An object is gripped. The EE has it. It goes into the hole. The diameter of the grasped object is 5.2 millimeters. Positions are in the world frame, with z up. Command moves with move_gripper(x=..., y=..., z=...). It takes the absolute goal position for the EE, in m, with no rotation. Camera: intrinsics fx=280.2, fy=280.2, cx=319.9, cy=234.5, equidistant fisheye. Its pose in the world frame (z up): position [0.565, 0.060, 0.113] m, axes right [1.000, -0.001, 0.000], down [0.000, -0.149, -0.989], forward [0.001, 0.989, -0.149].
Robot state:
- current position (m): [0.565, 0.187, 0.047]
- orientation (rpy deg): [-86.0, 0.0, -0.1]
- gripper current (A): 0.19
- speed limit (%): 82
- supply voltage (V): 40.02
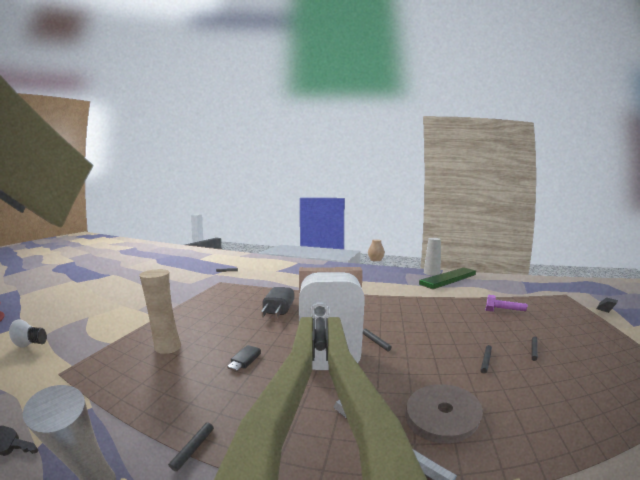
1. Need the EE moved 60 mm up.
move_gripper(x=0.565, y=0.187, z=0.107)
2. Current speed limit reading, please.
82%
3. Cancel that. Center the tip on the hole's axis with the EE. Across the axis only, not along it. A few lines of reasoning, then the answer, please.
Now at [0.565, 0.187, 0.047]
Move by [0.000, 0.000, 0.002]
x: 0.565 + 0.000 = 0.565
y: 0.187 + 0.000 = 0.187
z: 0.047 + 0.002 = 0.049
Answer: move_gripper(x=0.565, y=0.187, z=0.049)
